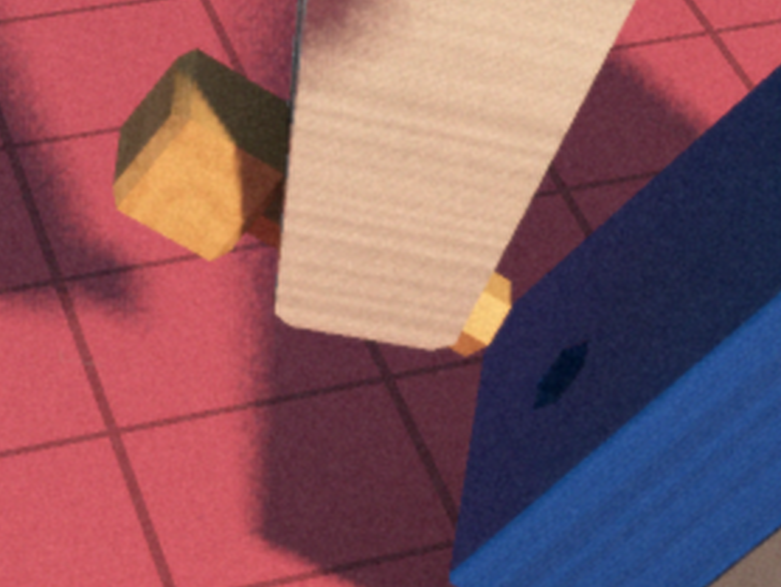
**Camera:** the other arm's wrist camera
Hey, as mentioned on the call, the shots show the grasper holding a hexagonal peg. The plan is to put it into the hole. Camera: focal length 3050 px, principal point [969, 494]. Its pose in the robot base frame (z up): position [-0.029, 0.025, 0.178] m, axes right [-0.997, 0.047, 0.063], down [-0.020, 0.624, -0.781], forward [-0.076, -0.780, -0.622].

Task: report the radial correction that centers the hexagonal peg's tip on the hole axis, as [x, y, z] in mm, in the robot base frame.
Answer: [1.3, -3.2, -1.5]
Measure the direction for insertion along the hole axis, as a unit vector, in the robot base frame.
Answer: [-0.74, 0.01, -0.67]
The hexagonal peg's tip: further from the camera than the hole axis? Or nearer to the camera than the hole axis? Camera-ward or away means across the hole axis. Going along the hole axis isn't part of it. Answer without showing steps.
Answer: nearer
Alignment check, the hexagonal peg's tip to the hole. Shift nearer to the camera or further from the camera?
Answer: further
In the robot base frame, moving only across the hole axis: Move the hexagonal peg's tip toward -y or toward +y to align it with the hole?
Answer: -y
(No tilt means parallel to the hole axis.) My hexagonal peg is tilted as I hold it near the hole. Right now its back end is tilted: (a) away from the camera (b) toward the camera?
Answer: b
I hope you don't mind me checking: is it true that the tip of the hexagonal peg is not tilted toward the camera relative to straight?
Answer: Yes
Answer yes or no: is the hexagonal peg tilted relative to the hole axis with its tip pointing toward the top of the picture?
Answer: yes
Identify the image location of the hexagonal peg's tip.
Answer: [487, 318]
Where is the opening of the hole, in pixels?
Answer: [560, 374]
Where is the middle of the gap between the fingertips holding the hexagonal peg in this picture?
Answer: [361, 283]
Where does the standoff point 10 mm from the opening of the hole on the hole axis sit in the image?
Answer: [466, 304]
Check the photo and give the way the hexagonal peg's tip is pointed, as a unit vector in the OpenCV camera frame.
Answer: [0.73, 0.44, 0.52]
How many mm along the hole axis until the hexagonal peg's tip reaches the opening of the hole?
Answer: 9.2 mm
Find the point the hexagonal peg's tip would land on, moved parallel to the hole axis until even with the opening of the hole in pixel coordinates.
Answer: [574, 383]
